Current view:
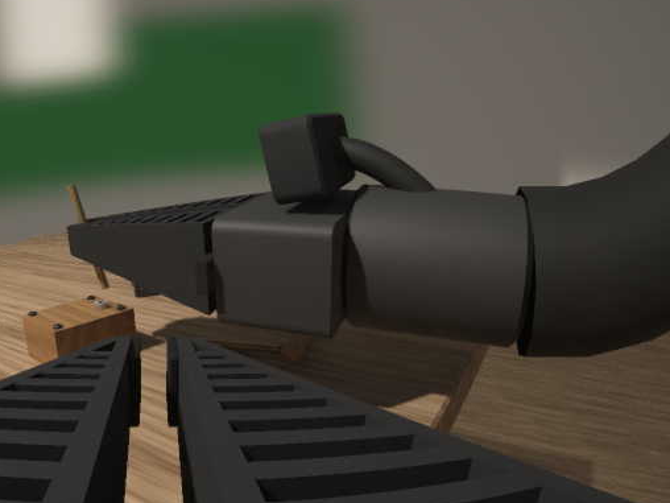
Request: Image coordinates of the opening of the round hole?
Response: (100, 302)
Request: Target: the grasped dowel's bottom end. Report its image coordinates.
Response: (105, 288)
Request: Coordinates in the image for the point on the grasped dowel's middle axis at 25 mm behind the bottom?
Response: (92, 250)
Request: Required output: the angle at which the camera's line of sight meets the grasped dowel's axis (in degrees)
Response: 76°
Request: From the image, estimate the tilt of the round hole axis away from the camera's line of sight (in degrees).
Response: 74°
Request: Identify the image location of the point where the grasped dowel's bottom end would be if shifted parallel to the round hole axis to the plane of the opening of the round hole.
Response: (107, 301)
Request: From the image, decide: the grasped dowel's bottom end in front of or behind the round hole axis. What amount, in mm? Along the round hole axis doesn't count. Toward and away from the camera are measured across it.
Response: Can't tell exactly from this view: probably between 9.0 mm in front and 4.0 mm behind. I'd look again from closer, or from another side.
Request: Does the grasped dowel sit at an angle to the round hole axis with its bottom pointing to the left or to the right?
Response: Right
